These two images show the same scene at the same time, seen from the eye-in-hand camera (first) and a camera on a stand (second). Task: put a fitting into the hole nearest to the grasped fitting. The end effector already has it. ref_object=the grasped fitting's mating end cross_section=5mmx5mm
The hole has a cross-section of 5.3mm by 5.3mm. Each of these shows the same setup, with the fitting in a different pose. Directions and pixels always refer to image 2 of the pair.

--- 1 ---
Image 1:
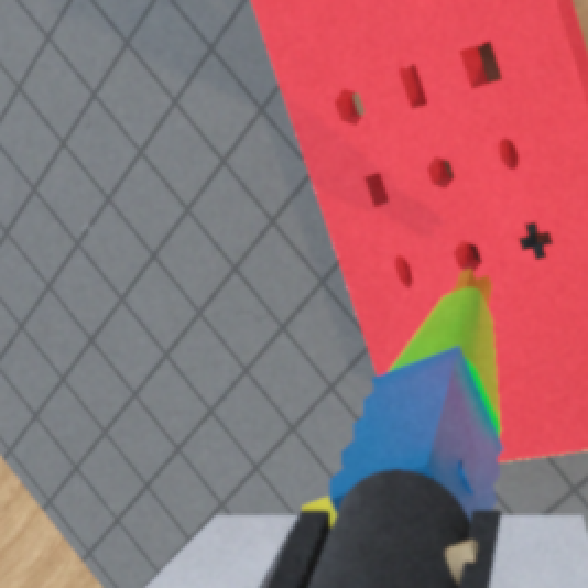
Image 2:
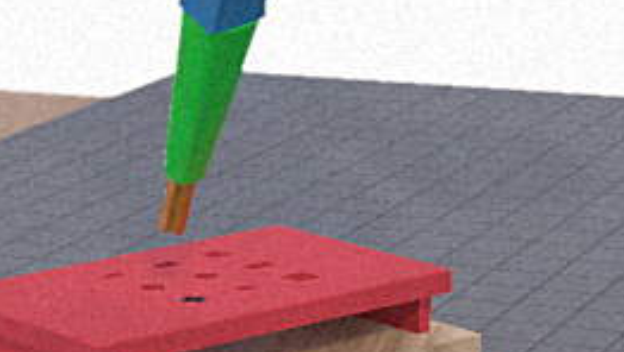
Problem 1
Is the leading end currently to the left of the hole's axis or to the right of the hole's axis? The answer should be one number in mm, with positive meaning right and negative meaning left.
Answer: -4
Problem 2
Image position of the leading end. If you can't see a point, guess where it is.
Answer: (171, 227)
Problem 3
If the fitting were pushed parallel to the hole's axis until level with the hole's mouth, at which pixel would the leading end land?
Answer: (173, 298)
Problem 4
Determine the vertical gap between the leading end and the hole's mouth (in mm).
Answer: 13 mm

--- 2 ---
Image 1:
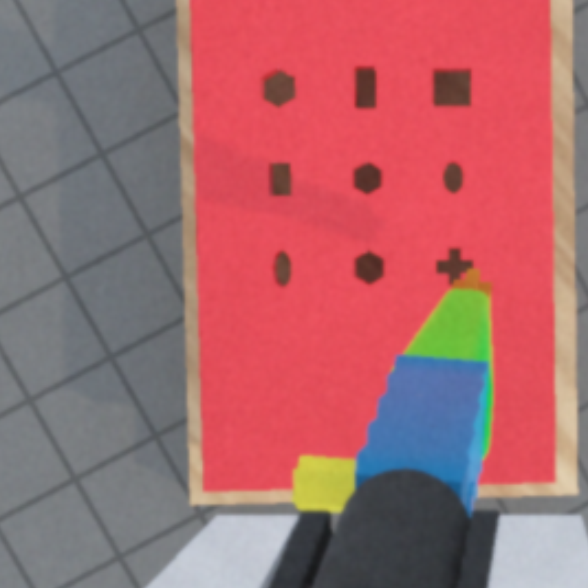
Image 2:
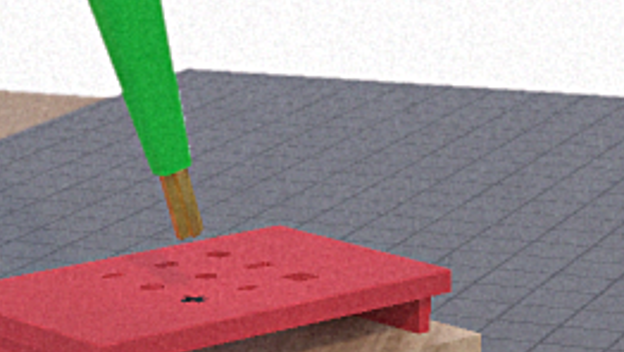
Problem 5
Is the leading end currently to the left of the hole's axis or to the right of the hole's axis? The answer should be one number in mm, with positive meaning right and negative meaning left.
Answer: 0
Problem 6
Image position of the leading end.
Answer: (190, 234)
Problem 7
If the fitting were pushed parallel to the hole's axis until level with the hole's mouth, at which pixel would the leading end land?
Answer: (191, 303)
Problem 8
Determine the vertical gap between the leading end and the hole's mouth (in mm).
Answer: 13 mm

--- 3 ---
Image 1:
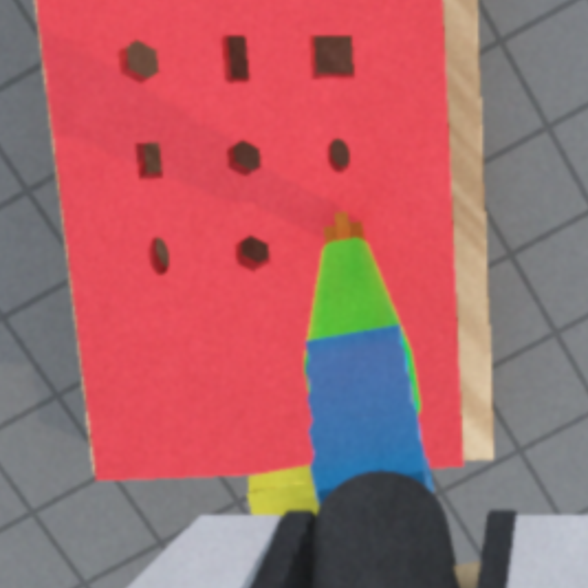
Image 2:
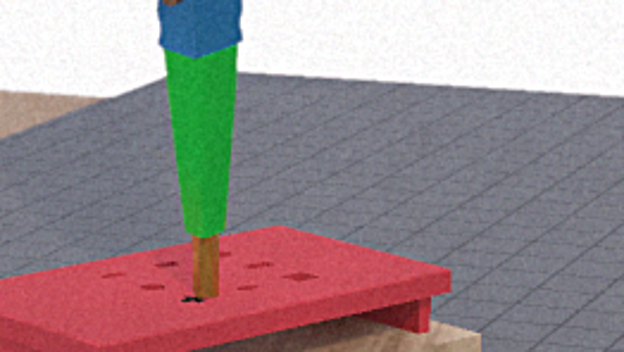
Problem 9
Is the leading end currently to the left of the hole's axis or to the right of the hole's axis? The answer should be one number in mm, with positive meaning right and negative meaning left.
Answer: 2
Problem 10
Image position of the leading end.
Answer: (206, 293)
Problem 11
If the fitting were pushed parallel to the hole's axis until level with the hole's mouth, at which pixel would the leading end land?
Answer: (206, 296)
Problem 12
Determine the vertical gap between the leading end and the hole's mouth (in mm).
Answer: 1 mm

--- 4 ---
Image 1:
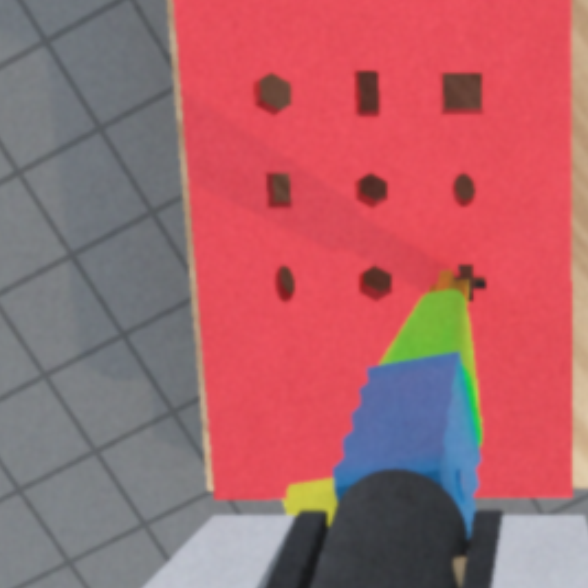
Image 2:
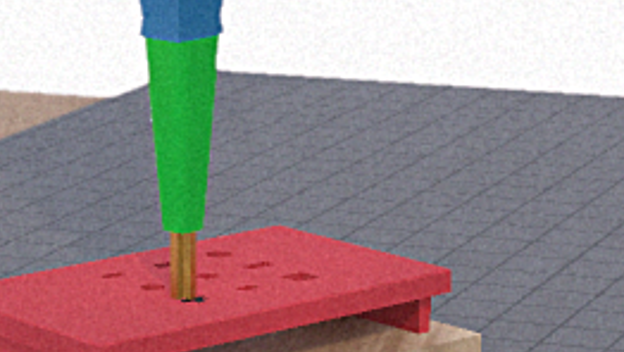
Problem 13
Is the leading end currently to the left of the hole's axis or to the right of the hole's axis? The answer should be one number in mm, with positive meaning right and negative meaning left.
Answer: -2
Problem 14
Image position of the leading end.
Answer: (183, 296)
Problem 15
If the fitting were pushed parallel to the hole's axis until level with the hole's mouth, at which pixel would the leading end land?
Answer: (183, 297)
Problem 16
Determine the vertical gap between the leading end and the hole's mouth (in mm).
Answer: 0 mm
